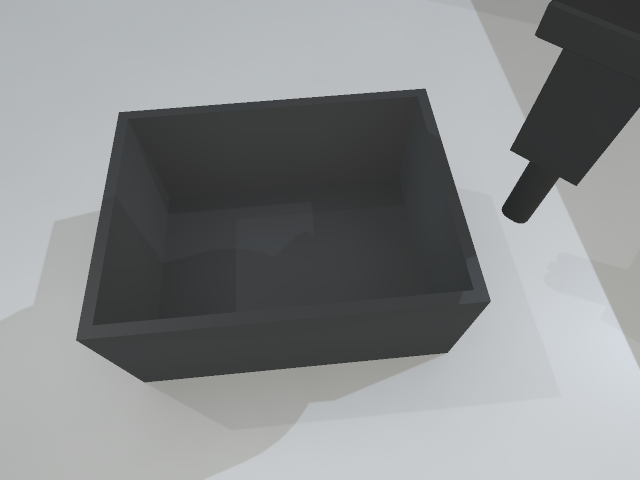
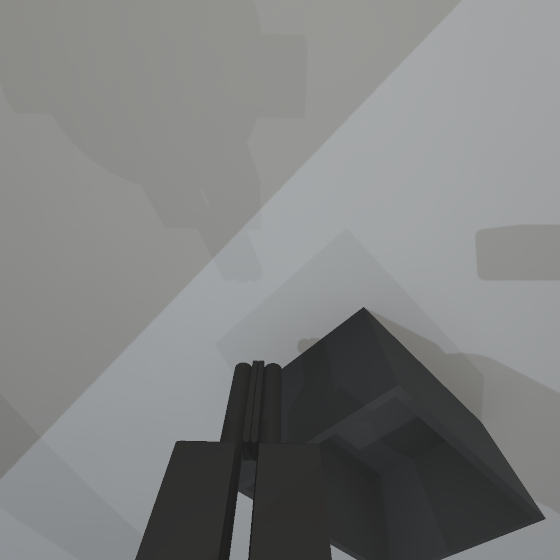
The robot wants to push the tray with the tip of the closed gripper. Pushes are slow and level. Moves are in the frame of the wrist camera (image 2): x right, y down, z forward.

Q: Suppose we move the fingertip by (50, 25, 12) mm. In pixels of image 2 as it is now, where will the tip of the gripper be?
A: (366, 416)

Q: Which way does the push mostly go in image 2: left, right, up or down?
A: right

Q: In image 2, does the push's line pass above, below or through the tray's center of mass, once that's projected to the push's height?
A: Above it

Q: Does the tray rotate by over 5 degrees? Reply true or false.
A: true

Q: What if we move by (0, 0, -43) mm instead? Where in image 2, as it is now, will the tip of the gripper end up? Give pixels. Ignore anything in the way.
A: (248, 411)

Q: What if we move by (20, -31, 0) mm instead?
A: (304, 297)

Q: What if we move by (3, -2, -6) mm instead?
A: (265, 368)

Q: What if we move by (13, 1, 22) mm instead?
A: (287, 358)

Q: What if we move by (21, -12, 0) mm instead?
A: (308, 341)

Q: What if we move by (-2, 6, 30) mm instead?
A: (258, 363)
